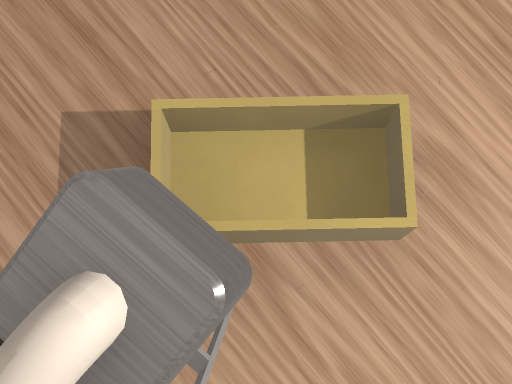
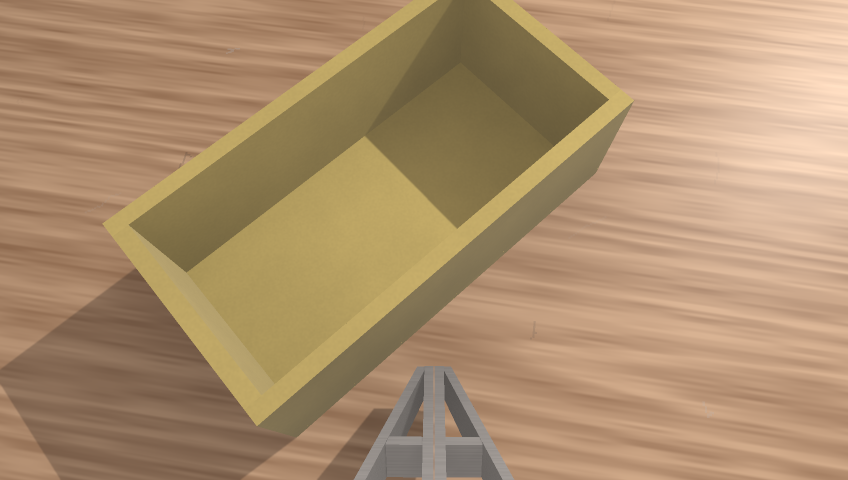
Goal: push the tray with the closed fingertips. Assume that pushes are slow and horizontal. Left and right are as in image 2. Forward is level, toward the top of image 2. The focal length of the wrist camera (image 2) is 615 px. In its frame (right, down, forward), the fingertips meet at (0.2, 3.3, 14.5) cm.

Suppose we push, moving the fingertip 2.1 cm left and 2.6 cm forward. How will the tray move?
It slides, and turns clockwise by about 20° (seen from above).

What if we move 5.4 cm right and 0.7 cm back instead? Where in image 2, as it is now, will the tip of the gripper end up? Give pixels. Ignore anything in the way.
(669, 410)

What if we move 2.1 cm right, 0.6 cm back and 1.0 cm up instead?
(531, 398)

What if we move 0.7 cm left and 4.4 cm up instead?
(391, 342)
